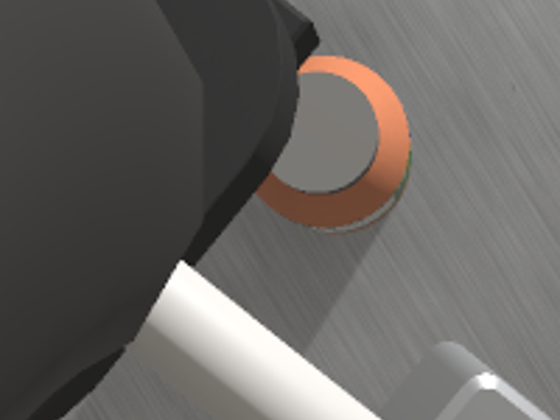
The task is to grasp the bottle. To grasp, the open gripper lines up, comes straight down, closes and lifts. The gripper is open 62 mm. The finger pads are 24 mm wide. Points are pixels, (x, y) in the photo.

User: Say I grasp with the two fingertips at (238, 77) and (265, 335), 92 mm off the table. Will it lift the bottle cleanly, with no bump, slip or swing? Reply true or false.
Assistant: false
